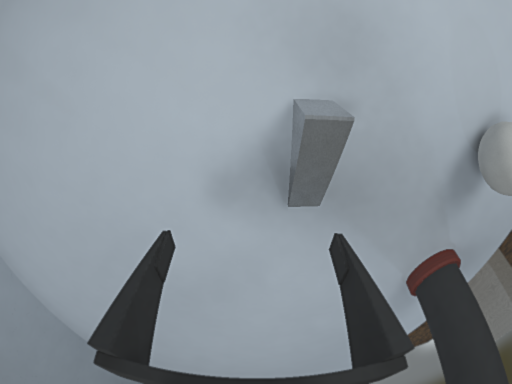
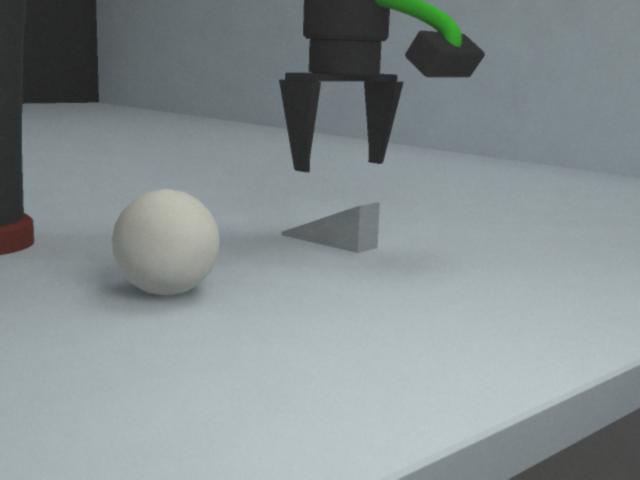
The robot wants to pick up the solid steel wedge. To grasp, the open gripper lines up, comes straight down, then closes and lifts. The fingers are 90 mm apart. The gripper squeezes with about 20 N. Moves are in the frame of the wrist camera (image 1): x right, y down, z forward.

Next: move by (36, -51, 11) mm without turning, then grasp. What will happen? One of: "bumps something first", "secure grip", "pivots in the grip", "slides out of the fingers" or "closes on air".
secure grip
